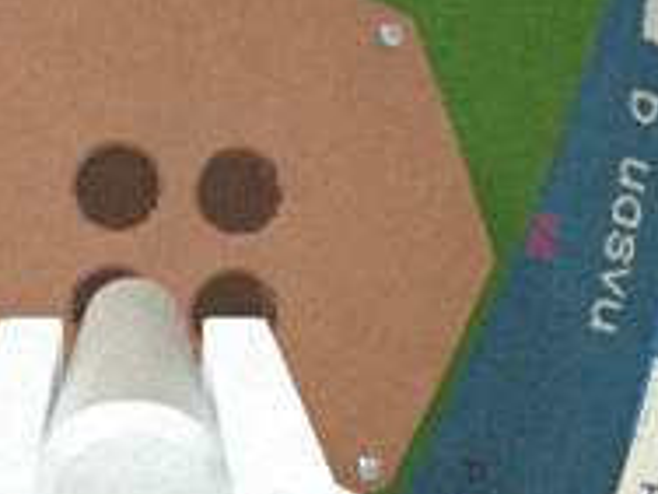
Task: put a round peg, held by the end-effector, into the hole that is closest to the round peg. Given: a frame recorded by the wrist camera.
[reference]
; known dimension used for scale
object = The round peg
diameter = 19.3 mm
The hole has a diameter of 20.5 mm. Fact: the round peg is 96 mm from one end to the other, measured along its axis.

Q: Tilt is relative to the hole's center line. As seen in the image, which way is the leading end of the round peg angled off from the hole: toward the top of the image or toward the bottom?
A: top
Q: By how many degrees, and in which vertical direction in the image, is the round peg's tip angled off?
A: 3° up
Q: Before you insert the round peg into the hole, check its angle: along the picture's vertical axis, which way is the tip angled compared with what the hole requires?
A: Up
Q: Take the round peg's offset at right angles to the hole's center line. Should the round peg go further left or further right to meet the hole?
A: left
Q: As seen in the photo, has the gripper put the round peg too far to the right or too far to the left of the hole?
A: It has put it too far to the right.
